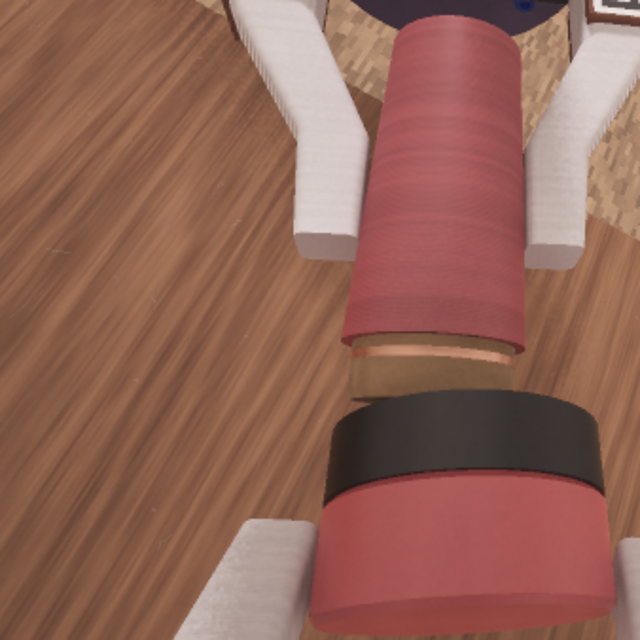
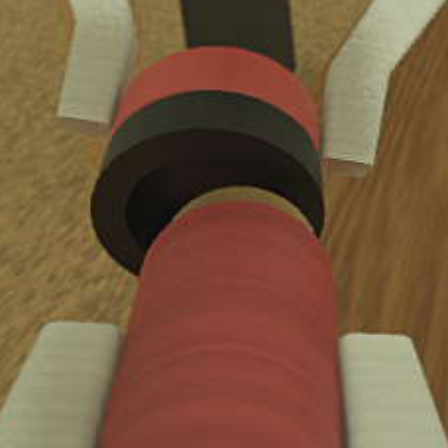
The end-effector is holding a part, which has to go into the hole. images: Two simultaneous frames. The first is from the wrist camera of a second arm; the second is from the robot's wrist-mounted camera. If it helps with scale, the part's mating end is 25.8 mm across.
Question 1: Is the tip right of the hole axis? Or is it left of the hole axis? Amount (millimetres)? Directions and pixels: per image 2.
Right, 5.8 mm

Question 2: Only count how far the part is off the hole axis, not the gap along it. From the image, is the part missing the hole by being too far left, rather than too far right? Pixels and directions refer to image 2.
No

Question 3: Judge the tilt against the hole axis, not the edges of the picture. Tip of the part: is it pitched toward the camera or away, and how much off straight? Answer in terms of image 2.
Away, 17°

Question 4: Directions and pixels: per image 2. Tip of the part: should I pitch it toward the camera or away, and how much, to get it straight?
Toward, 17°

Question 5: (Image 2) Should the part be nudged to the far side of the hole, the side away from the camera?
No
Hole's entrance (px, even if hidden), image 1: (467, 438)
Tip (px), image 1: (430, 402)
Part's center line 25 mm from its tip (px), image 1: (442, 250)
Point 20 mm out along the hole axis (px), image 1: (469, 319)
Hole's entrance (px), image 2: (208, 218)
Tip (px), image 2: (240, 254)
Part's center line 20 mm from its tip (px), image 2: (231, 341)
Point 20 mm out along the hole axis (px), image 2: (196, 326)
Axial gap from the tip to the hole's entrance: 6.0 mm
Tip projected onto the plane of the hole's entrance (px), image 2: (242, 226)
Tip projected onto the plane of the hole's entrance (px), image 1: (428, 441)

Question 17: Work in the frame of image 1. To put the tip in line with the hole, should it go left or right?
Right
